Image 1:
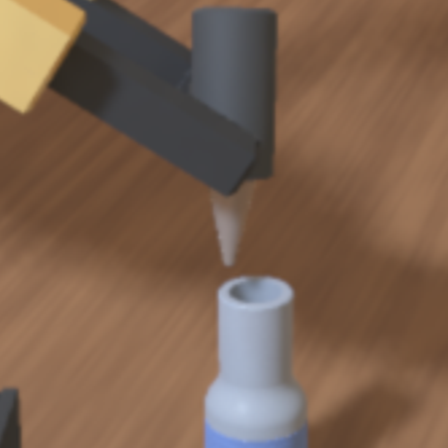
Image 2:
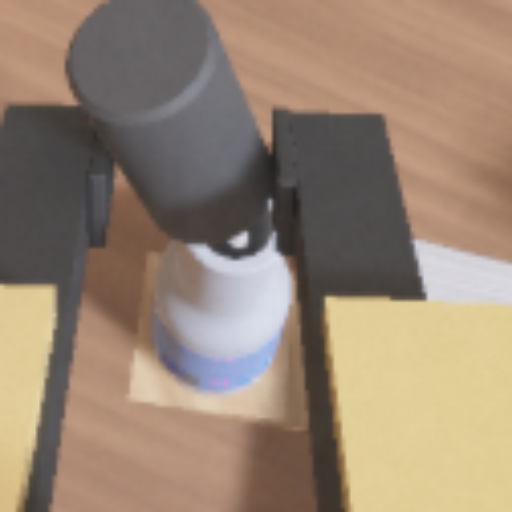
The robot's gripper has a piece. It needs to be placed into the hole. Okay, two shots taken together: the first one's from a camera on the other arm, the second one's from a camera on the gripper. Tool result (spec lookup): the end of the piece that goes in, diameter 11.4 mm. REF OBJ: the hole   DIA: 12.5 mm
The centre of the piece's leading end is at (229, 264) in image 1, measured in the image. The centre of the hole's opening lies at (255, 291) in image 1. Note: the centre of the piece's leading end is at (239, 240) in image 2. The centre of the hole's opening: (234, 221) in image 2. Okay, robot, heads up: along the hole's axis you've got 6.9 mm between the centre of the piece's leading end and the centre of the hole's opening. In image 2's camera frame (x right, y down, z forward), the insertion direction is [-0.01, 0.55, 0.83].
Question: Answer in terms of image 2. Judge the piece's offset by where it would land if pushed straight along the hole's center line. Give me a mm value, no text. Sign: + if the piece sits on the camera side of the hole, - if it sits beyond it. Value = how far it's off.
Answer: 5.7
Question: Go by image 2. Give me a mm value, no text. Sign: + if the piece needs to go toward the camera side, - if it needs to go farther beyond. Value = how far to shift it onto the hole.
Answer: -5.7
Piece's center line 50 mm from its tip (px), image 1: (234, 42)
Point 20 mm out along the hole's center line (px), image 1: (255, 210)
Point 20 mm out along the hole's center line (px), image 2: (244, 169)
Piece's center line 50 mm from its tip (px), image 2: (154, 79)
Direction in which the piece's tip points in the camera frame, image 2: [0.27, 0.56, 0.78]
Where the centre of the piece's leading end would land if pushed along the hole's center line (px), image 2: (236, 257)
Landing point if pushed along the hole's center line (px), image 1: (230, 291)
